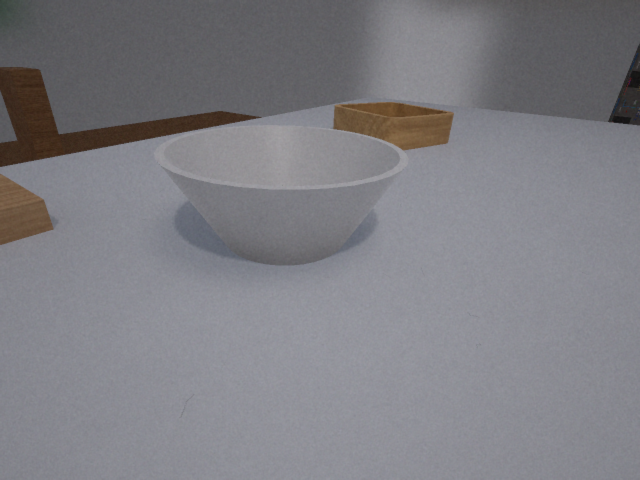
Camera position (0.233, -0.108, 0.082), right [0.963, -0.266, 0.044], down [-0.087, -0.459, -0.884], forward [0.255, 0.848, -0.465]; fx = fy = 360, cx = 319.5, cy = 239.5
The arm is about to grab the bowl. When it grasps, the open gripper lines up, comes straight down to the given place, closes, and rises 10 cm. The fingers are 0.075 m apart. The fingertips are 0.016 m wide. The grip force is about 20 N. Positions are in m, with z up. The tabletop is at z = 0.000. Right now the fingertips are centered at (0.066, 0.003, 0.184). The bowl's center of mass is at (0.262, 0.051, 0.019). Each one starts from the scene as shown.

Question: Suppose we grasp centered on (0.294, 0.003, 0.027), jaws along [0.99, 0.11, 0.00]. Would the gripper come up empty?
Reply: Yes.

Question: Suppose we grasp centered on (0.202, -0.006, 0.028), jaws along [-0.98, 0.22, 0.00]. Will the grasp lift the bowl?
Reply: No
